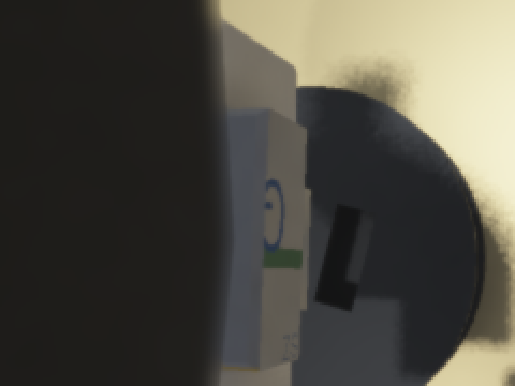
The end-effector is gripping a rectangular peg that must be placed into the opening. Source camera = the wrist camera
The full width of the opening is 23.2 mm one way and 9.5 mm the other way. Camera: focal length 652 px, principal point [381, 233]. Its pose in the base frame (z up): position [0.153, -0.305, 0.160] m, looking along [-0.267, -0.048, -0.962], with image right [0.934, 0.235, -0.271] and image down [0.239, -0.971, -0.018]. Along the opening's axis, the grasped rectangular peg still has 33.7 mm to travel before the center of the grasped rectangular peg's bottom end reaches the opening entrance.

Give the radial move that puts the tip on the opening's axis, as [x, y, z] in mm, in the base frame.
[-0.6, -2.4, 0.0]
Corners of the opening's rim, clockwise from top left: [337, 203], [376, 213], [351, 312], [313, 300]
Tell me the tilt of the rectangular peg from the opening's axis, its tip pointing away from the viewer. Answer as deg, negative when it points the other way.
0
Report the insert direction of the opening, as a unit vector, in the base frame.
[0.00, 0.00, -1.00]
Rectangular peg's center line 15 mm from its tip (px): [250, 245]
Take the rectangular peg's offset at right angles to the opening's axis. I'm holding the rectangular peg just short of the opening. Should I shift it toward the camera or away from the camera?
I should shift it away from the camera.
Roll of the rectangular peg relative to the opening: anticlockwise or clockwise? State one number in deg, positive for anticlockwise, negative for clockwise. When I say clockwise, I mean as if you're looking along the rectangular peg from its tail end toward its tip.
14
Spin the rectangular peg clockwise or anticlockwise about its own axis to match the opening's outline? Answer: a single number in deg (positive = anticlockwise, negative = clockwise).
-14
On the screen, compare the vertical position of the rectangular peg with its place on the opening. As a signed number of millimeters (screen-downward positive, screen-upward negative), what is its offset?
-2.1 mm
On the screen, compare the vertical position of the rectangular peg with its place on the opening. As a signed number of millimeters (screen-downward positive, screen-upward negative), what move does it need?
+2.1 mm
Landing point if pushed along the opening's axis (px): [349, 248]
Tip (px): [289, 248]
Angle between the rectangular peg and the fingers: 2 deg
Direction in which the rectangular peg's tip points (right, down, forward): [0.27, 0.06, 0.96]
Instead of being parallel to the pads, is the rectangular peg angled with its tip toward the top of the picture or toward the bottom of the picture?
Down
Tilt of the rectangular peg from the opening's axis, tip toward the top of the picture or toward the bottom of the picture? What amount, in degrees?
2 deg down
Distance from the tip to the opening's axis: 2.5 mm
